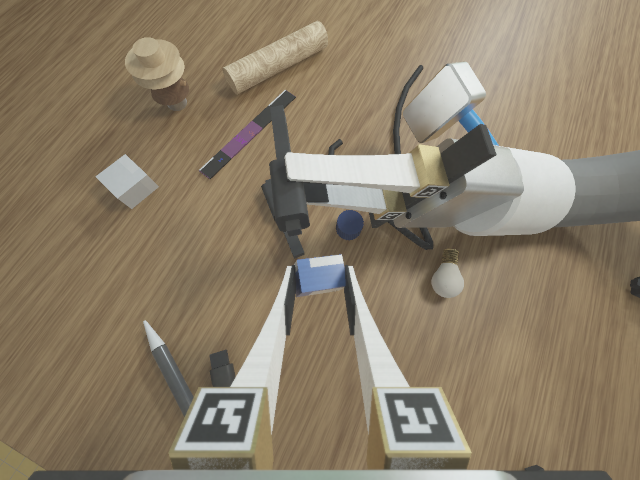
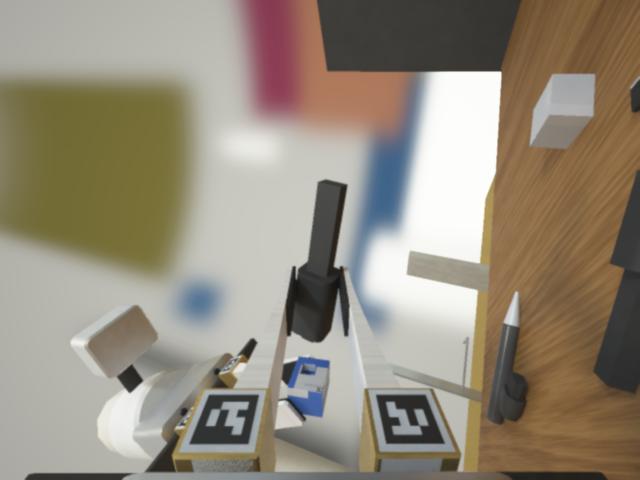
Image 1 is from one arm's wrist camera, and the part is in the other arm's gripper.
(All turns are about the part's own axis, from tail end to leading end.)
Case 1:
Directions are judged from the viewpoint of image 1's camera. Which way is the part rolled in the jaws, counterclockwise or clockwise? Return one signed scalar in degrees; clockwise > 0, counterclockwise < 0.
-27

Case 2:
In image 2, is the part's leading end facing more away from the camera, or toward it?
away

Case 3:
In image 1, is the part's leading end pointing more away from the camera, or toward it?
toward
